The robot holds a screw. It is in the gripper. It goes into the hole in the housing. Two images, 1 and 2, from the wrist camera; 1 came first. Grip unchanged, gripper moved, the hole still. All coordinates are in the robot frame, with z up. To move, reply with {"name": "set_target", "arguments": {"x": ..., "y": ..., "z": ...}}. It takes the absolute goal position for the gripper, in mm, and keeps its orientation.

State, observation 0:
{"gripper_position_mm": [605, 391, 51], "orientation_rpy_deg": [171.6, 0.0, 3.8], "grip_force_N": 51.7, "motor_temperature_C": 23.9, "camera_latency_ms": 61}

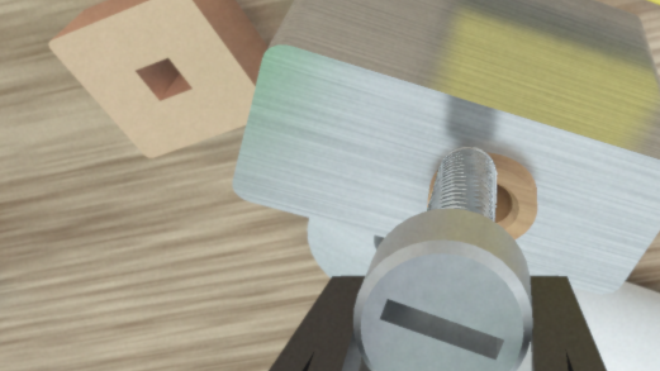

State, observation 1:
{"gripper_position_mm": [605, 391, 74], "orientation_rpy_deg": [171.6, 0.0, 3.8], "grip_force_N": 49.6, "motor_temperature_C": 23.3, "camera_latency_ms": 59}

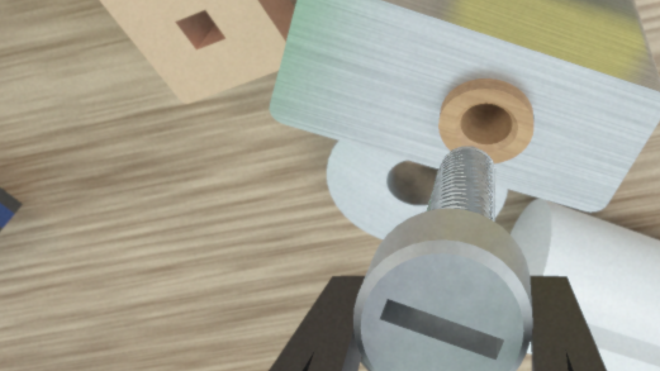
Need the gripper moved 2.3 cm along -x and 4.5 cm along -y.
{"name": "set_target", "arguments": {"x": 582, "y": 346, "z": 74}}
